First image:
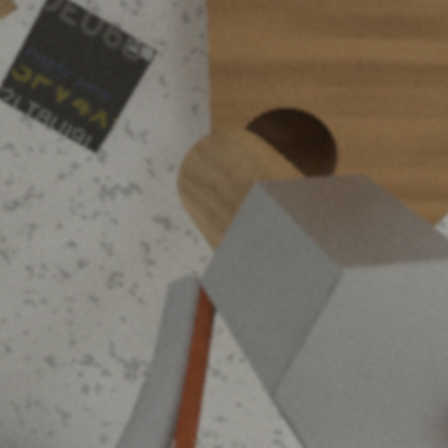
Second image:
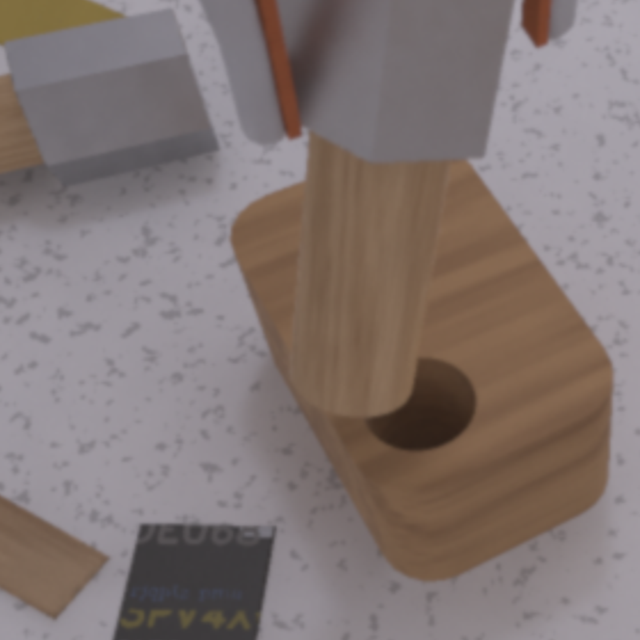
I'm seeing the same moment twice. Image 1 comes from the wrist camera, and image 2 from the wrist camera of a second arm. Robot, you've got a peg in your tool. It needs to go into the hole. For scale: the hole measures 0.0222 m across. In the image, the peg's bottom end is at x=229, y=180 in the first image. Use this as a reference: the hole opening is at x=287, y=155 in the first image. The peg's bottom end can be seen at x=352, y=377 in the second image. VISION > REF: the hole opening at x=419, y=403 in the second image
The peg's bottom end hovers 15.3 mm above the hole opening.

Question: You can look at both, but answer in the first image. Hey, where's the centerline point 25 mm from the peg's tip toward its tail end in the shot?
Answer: x=261, y=217
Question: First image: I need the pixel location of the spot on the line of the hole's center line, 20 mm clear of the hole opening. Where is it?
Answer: x=282, y=193
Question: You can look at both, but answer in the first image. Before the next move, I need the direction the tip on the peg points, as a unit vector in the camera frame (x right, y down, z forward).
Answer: [-0.33, -0.26, 0.91]
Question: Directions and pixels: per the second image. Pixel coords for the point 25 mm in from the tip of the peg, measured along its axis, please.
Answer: x=366, y=261
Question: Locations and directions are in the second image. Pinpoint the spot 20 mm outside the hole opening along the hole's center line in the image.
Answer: x=406, y=339
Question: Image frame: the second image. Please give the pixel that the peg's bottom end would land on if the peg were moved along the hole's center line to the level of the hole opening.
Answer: x=365, y=424
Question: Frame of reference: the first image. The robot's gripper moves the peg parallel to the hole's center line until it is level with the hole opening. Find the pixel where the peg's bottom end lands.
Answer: x=235, y=151
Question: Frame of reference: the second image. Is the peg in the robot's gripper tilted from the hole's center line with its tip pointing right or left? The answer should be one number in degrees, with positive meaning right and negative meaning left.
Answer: -17
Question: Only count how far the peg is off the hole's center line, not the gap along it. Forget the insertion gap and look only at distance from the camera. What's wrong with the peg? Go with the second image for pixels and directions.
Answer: Too close to the camera.
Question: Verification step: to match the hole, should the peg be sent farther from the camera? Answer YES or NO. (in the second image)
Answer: YES
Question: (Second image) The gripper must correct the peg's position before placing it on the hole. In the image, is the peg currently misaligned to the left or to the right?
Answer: To the left
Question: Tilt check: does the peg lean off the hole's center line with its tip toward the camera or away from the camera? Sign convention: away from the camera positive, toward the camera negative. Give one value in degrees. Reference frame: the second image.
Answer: -12
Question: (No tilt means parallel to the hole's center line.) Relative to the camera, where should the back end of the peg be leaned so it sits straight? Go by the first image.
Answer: Away from the camera
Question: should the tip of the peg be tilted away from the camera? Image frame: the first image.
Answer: no
